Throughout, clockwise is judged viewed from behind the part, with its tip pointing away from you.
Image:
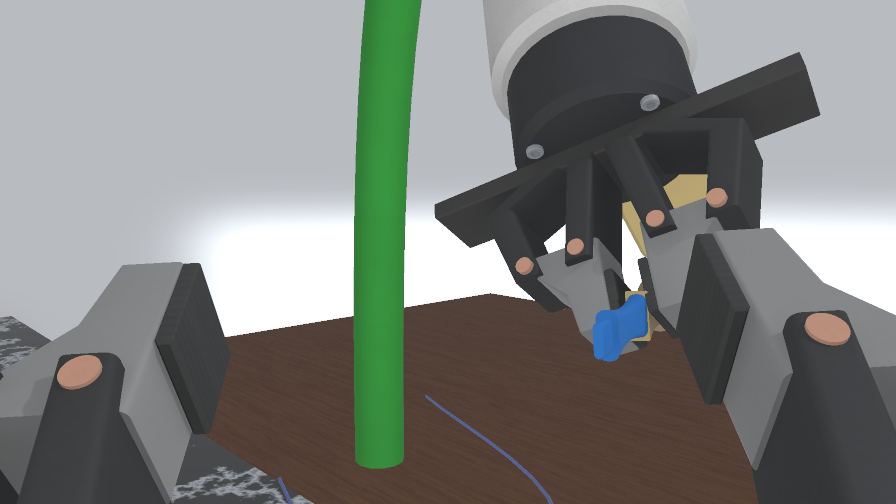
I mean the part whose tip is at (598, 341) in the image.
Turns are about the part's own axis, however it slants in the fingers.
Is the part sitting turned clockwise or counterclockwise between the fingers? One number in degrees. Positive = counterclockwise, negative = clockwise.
16
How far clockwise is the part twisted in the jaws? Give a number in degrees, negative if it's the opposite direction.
-16
